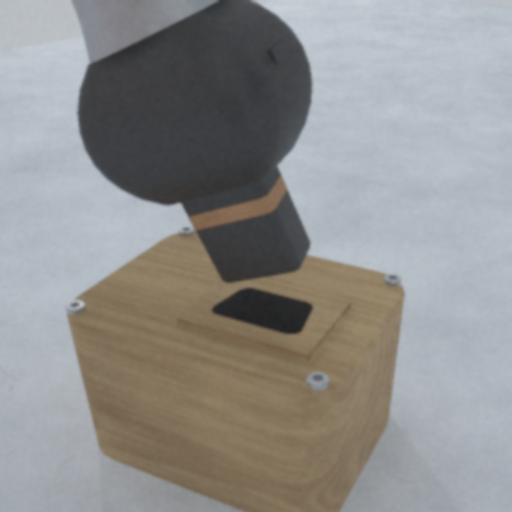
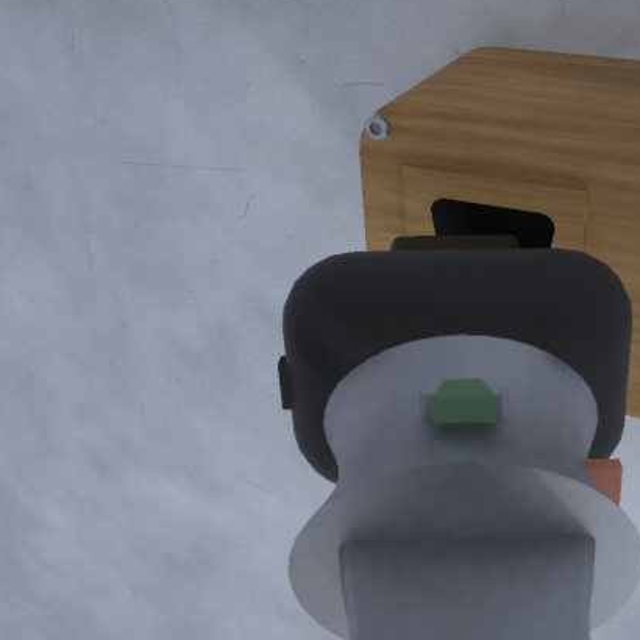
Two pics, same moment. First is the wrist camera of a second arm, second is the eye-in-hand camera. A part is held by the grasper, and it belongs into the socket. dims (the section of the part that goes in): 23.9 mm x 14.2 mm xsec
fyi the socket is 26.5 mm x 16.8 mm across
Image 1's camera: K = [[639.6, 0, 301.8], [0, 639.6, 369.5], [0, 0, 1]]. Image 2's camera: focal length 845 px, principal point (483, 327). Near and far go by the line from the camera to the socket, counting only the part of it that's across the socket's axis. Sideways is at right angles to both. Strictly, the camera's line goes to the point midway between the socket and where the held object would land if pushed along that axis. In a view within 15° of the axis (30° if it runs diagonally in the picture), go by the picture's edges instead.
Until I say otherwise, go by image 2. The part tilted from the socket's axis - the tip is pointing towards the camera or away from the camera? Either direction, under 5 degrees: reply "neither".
Away
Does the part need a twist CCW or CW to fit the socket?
It needs a 2° twist CW.
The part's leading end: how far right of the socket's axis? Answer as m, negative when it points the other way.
-0.0023
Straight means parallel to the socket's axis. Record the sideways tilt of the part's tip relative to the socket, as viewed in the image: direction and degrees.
Left, 14°
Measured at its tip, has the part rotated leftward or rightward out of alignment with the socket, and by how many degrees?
Leftward, 14°
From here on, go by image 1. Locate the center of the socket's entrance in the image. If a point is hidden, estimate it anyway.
(265, 308)
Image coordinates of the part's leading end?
(270, 263)
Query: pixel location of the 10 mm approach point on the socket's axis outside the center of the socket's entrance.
(264, 276)
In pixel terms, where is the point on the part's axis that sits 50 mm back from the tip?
(174, 63)
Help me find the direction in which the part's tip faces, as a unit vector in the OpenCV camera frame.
[0.39, 0.77, 0.52]
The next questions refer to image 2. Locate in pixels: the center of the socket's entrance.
(491, 243)
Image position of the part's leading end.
(455, 268)
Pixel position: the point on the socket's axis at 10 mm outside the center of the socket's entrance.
(474, 264)
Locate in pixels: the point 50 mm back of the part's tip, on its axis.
(460, 397)
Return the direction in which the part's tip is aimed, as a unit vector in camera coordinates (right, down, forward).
[-0.05, -0.42, 0.91]
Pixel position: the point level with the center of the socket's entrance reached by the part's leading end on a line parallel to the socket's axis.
(481, 238)
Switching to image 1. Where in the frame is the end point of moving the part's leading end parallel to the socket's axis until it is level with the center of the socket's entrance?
(271, 312)
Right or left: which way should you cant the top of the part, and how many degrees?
Right, 23 degrees
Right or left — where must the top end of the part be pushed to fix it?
It must be pushed to the right.
